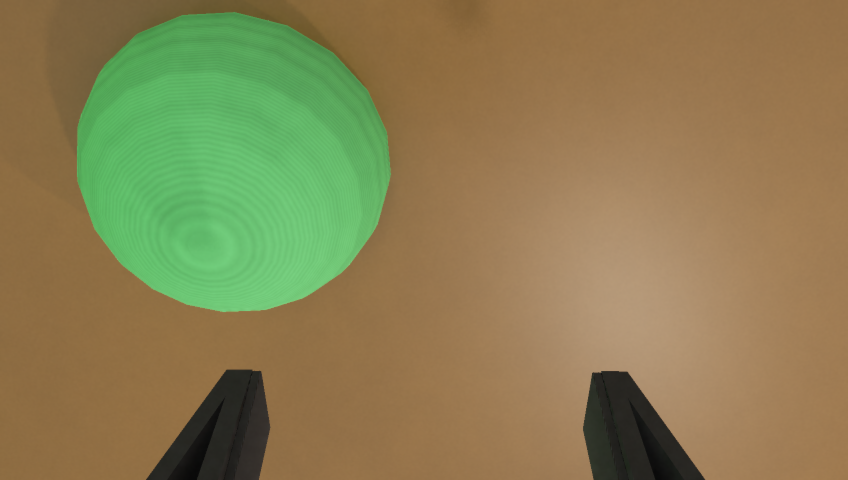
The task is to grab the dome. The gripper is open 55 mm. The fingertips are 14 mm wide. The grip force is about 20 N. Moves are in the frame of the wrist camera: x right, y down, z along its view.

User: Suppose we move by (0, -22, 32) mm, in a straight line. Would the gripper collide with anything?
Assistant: Yes
